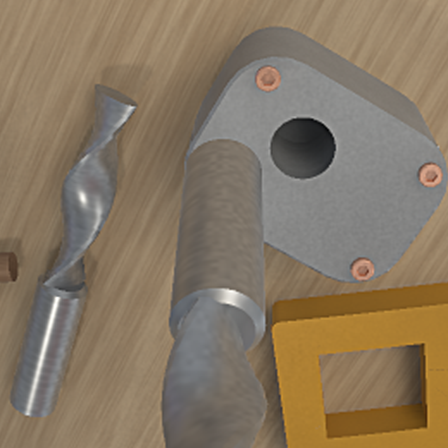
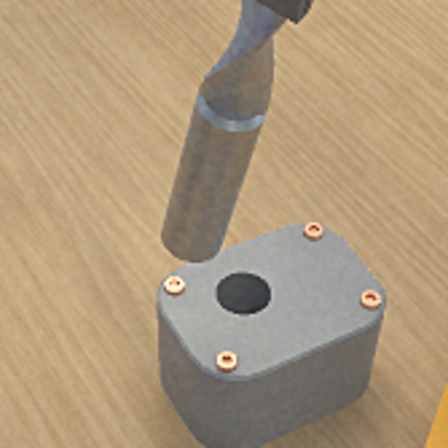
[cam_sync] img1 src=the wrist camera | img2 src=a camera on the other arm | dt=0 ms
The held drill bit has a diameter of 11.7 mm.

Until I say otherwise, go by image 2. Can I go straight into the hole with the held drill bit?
No. Tilt the held drill bit's rear end 11° left and 4° away from the camera, pivoting on its leading end. Move the held drill bit 11.0 mm right and 8.8 mm away from the camera. Then push it straight in.
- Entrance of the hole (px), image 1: [302, 148]
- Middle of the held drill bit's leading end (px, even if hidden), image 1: [223, 168]
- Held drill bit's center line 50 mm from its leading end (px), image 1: [214, 410]
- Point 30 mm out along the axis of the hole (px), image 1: [308, 214]
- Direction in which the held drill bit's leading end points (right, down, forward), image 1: [0.00, -0.56, 0.83]
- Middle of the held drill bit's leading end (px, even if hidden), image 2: [190, 241]
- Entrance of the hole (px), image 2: [243, 293]
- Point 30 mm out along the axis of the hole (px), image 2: [249, 191]
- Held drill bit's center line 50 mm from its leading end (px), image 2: [251, 39]
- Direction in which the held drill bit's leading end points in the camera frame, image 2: [-0.22, 0.57, 0.79]
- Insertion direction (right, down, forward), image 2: [-0.04, 0.65, 0.76]
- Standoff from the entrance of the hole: 24.7 mm
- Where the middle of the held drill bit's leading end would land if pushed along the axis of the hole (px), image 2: [190, 323]
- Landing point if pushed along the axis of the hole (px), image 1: [230, 119]
